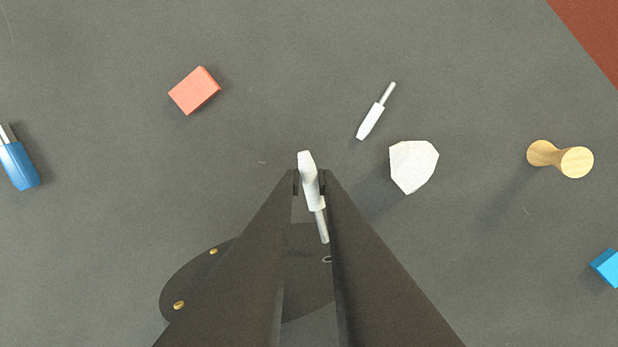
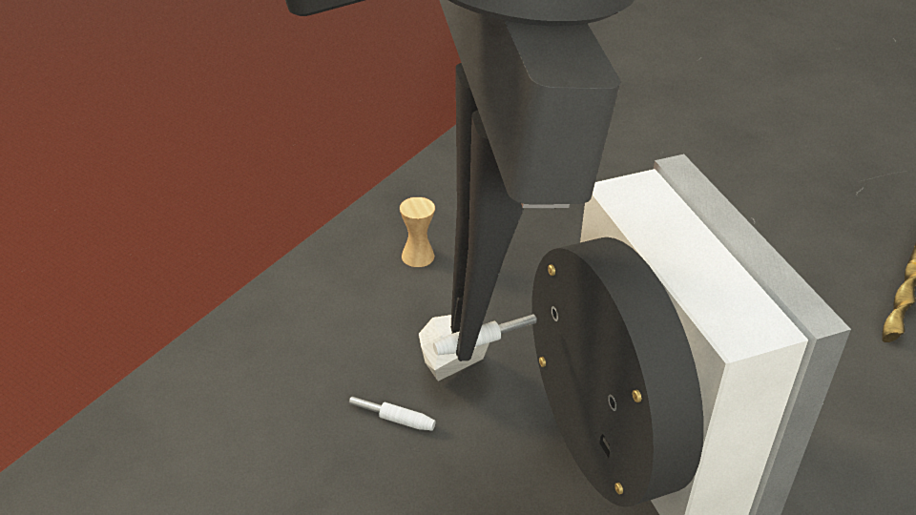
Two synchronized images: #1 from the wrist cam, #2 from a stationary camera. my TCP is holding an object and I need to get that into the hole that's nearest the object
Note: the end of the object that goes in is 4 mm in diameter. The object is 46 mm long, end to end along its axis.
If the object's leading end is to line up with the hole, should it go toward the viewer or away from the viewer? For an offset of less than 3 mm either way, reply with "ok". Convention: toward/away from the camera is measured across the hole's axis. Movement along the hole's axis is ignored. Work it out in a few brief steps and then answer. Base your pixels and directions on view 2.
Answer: View 2: tip at x=535, y=318, hole at x=554, y=313
View 1: tip at x=326, y=242, hole at x=328, y=259
Let g be the gap along the axis, d the offset away from view 2's camera, and s the offset downward in view 2
s ≈ -0.1 mm
In view 2 it looks 8.3 mm out along the axis: 0.94 g + 0.35 d = 8.3
In view 1 it looks 0.2 mm across the axis (right is positive): 0.71 d - 0.7 s = 0.2
Solving: g = 8.8 mm, d = 0.2 mm
Answer: ok
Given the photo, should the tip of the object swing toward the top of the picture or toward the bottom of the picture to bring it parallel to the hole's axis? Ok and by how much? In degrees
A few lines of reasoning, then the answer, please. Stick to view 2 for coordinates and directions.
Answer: Tip at x=535, y=318
30 mm back along its center line: x=470, y=338
If it were straight, that would be at x=469, y=335
The difference has a component of 2.9 px toward the bottom of the picture
At about 2.43 px/mm, that's 2.9 / 2.43 = 1.2 mm
Its rear end leans asin(1.2 / 30) = 2° that way, so its tip points toward the top of the picture
Answer: 2° down
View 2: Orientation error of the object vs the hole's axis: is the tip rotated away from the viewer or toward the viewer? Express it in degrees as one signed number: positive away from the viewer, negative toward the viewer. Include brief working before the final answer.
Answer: Tip at x=535, y=318
30 mm back along its center line: x=470, y=338
If it were straight, that would be at x=469, y=335
The difference has a component of 0.6 px toward the viewer
At about 0.65 px/mm, that's 0.6 / 0.65 = 0.9 mm
Its rear end leans asin(0.9 / 30) = 2° that way, so its tip points away from the viewer
Answer: 2
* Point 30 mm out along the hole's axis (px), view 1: x=317, y=201
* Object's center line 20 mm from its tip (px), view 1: x=316, y=204
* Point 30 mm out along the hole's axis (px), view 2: x=489, y=330
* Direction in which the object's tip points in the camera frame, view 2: [0.92, -0.25, 0.31]
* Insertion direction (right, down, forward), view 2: [0.94, -0.22, 0.28]
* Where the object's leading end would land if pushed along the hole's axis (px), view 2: x=554, y=313
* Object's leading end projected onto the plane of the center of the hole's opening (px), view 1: x=329, y=258
